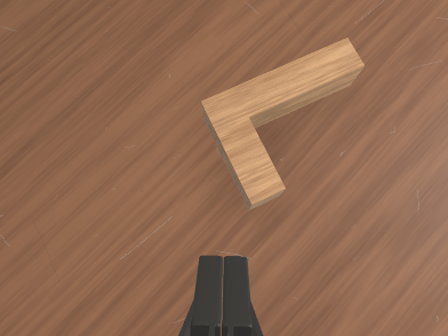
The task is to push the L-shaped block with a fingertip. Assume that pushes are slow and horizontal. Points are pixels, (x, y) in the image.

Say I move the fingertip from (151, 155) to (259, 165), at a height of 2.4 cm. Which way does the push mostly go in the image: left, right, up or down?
right

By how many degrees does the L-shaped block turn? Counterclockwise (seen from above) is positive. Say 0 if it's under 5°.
21
